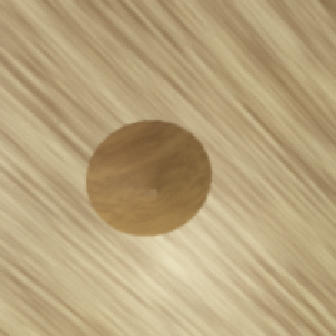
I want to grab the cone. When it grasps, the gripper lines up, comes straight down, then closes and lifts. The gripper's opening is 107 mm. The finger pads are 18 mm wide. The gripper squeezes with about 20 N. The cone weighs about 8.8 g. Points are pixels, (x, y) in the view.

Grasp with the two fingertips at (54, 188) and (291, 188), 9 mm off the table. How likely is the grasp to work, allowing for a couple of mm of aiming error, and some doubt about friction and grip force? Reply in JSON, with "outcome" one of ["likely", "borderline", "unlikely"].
{"outcome": "unlikely"}
